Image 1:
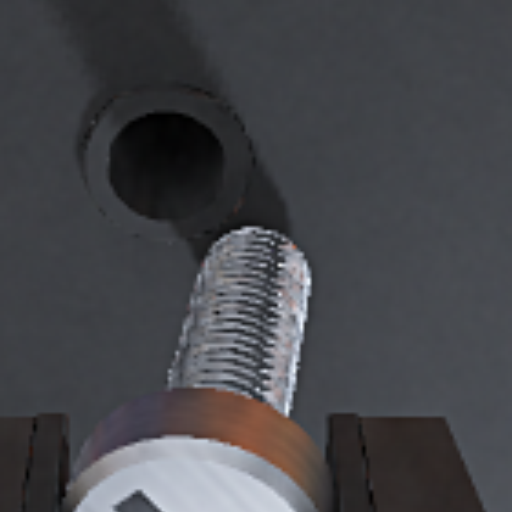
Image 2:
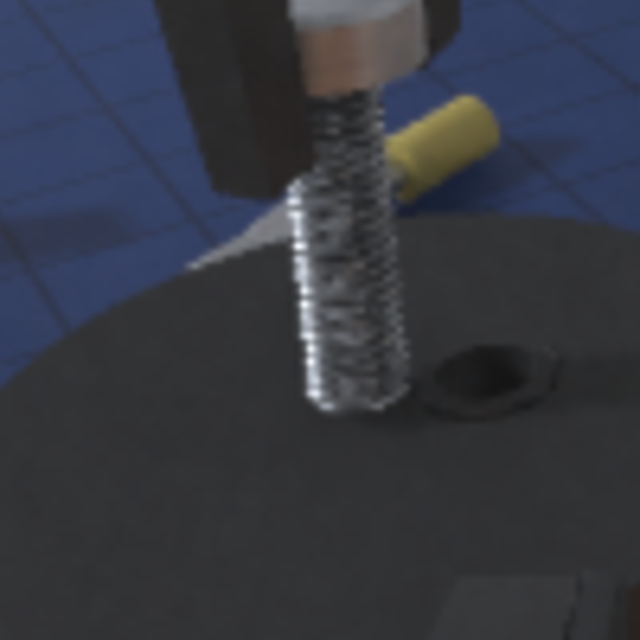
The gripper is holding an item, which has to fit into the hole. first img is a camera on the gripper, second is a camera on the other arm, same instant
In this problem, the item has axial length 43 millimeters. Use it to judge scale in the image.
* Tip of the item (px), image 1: (256, 274)
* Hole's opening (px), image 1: (166, 167)
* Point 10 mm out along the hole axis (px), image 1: (159, 216)
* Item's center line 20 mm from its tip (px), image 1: (230, 388)
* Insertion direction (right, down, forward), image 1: [0.04, -0.30, 0.95]
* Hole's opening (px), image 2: (486, 371)
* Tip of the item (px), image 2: (360, 393)
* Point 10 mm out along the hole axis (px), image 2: (475, 286)
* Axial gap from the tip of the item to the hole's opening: 1 mm
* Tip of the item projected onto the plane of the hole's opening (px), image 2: (361, 398)
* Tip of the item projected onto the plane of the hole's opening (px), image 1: (256, 271)
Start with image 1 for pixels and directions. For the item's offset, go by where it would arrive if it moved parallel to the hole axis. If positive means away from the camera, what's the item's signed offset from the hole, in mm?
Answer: +10 mm
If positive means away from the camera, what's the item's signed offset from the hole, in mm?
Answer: +10 mm
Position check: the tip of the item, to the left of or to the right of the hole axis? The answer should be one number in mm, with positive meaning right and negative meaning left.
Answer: 9
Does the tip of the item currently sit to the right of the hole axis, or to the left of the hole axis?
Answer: Right
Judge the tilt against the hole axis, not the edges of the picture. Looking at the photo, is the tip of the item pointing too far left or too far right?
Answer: It's pointing too far right.
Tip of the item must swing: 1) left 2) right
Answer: 1
